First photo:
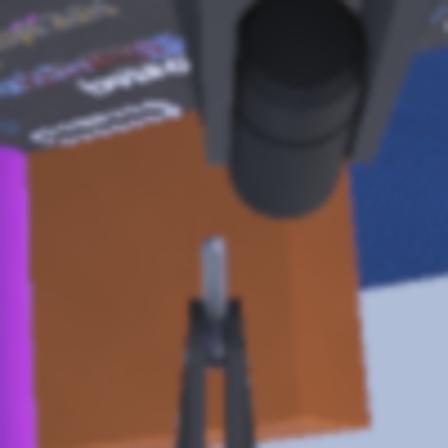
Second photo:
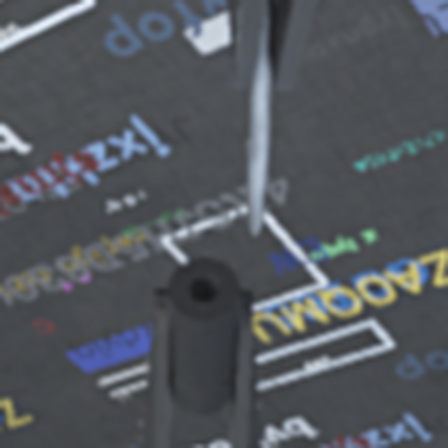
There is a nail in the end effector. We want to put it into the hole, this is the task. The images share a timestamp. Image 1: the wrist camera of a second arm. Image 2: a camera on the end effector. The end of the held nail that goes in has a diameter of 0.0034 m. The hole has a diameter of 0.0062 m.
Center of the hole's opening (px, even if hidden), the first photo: [283, 165]
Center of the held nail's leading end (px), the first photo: [213, 237]
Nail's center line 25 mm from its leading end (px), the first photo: [214, 282]
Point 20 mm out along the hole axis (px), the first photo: [277, 212]
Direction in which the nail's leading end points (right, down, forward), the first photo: [0.00, -0.40, -0.92]
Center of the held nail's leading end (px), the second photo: [254, 235]
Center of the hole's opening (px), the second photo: [204, 288]
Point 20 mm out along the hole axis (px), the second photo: [205, 228]
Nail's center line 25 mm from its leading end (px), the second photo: [258, 148]
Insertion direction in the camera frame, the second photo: [-0.02, 0.74, 0.67]
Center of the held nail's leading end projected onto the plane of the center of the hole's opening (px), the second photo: [249, 300]
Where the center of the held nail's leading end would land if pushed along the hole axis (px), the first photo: [213, 187]

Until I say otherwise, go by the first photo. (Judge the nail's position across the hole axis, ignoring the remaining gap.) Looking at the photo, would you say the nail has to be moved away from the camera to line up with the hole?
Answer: Yes

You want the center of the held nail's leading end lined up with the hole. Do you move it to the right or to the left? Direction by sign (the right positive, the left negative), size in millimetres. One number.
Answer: 8.8

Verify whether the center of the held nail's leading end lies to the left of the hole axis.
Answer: Yes

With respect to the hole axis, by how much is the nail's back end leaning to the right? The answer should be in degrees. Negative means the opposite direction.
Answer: 0.6
